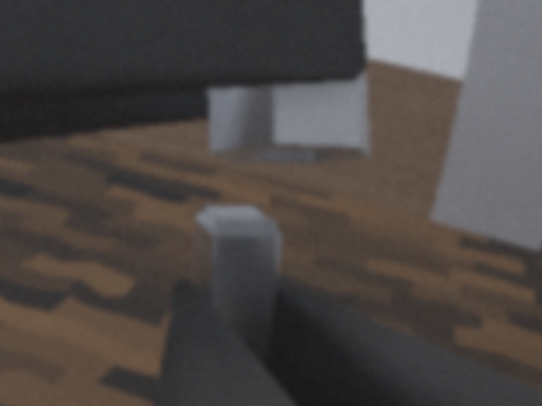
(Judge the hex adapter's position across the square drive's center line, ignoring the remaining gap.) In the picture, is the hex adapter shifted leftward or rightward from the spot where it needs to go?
It's shifted rightward.

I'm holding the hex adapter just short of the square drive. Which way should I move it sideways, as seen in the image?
Left.

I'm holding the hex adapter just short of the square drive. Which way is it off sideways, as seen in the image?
Right.

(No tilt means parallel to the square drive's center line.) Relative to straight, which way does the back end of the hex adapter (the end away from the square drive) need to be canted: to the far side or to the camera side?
Camera side

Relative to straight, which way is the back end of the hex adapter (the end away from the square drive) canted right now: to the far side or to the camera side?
Far side

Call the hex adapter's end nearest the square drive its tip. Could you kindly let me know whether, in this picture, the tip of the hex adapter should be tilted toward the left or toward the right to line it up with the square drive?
The tip should be tilted toward the left.

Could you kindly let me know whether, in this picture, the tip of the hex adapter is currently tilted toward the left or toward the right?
The tip is tilted toward the right.

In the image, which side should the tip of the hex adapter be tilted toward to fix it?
Left
